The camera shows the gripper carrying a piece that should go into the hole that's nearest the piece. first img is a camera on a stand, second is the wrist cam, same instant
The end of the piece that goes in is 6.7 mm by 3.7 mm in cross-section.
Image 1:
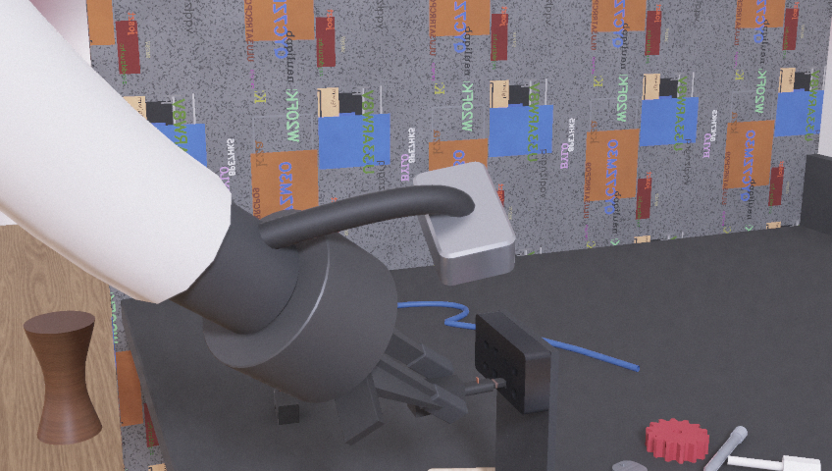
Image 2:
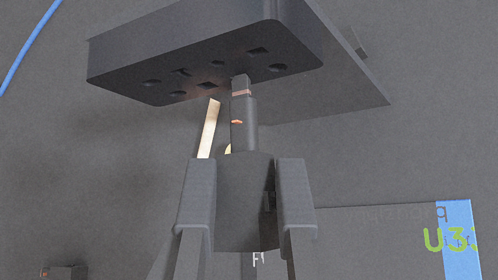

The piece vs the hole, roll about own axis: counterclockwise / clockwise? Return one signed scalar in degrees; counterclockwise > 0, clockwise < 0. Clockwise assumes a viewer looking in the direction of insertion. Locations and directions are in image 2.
-1
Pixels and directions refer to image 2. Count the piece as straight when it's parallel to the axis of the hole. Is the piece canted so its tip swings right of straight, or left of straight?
Left
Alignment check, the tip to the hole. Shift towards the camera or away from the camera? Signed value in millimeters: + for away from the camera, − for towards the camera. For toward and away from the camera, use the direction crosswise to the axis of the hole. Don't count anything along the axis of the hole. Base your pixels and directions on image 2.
2.8
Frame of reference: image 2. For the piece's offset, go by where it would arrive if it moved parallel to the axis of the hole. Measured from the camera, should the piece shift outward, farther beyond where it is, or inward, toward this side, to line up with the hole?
Outward
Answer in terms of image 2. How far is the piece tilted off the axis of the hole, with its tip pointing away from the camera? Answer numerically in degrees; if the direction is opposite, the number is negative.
-2
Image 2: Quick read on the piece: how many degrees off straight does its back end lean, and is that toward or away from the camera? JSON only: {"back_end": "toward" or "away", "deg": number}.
{"back_end": "away", "deg": 2}
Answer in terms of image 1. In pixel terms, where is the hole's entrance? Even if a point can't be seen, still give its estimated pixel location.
(504, 384)
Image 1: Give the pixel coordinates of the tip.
(504, 381)
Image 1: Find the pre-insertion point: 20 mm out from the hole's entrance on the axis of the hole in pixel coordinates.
(473, 388)
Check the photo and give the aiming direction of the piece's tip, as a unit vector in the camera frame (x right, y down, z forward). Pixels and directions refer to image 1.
[0.95, -0.13, 0.29]
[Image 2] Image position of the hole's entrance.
(240, 77)
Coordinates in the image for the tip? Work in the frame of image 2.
(241, 75)
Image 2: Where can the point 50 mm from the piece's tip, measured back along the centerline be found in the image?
(248, 220)
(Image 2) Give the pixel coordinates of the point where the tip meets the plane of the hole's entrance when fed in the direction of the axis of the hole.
(241, 74)
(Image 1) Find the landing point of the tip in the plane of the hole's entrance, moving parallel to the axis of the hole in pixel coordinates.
(505, 381)
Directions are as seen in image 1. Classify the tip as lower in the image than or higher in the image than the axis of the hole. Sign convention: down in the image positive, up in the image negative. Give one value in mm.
-1.3
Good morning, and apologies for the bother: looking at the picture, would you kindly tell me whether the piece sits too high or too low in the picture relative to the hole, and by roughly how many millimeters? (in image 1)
Too high, by 1.3 mm
